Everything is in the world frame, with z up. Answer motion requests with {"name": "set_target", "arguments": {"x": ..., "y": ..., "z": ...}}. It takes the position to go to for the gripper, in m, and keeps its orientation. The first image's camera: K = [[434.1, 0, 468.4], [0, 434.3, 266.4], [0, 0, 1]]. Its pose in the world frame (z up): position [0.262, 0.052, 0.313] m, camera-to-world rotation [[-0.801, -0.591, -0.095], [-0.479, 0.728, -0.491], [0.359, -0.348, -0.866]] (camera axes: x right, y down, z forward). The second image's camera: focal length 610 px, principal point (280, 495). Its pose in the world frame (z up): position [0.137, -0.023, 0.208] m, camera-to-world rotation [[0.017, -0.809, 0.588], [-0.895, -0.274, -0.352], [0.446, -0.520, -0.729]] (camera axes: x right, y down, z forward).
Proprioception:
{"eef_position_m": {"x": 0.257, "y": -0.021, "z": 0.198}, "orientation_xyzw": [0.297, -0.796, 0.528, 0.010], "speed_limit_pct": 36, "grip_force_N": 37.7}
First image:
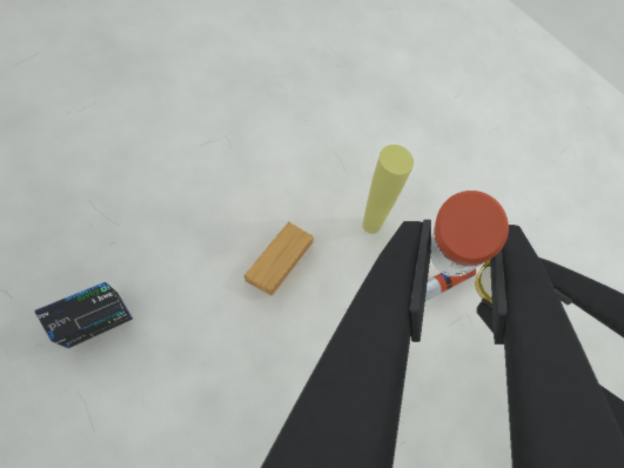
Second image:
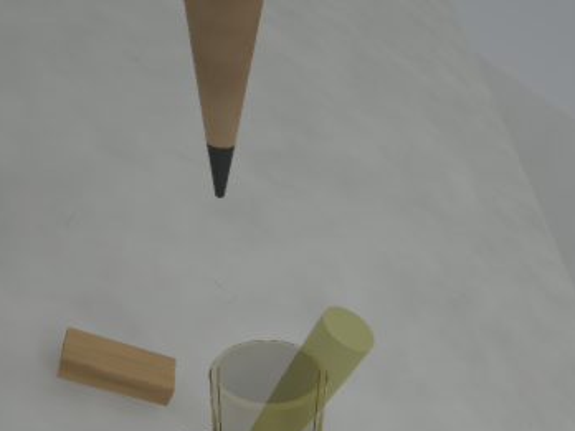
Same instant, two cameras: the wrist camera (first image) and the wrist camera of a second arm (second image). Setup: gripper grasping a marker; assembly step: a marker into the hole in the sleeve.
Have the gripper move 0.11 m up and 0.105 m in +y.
{"name": "set_target", "arguments": {"x": 0.257, "y": 0.084, "z": 0.308}}
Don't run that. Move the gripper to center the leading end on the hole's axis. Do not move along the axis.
{"name": "set_target", "arguments": {"x": 0.233, "y": -0.029, "z": 0.205}}
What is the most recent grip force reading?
37.7 N
